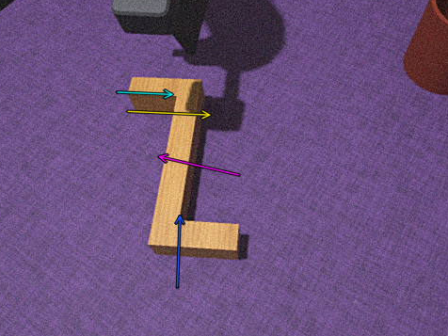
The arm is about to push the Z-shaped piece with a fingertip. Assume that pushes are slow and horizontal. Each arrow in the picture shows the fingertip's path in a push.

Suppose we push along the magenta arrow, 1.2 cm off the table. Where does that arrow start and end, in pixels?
From (239, 175) to (159, 156)

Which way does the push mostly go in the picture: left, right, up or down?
left

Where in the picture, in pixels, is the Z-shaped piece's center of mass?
(180, 160)

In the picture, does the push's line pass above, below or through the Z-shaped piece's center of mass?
Through it

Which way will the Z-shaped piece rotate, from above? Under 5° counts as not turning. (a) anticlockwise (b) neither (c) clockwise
b
